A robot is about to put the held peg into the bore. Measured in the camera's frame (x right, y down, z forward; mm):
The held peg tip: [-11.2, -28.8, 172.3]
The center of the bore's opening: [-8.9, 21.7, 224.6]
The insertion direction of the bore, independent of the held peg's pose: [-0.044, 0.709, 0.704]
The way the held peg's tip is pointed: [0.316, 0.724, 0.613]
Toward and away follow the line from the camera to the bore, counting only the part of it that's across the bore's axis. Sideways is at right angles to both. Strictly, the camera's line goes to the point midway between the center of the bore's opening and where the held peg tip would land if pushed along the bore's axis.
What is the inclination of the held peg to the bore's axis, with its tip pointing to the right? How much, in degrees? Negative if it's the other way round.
21

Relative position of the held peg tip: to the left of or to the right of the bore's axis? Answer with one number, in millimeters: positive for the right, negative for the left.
-5.5

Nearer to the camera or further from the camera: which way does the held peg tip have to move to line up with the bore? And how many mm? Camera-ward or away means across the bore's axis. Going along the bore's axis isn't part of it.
1.3 mm further
